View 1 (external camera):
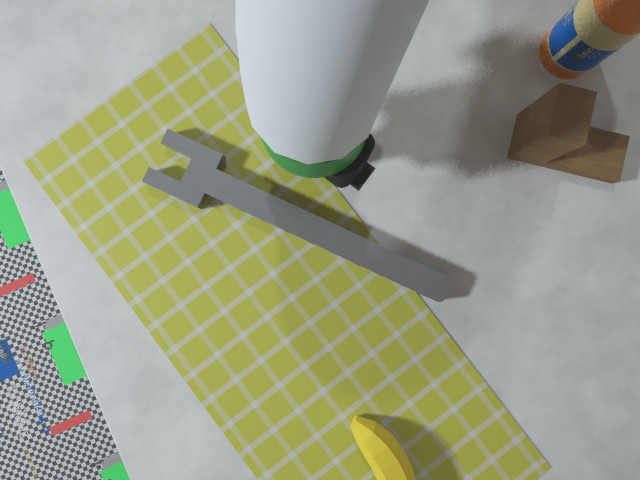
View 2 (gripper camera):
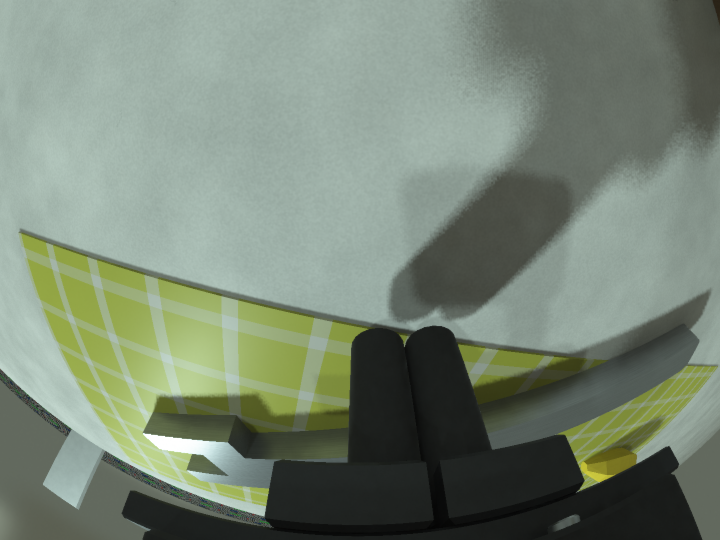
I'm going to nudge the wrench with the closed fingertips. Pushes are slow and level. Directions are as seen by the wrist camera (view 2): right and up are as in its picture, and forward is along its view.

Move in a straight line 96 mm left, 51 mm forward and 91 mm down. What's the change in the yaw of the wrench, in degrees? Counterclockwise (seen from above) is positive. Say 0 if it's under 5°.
19

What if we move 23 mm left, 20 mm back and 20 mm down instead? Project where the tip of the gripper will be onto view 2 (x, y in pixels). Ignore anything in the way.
(308, 449)

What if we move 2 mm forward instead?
(402, 346)
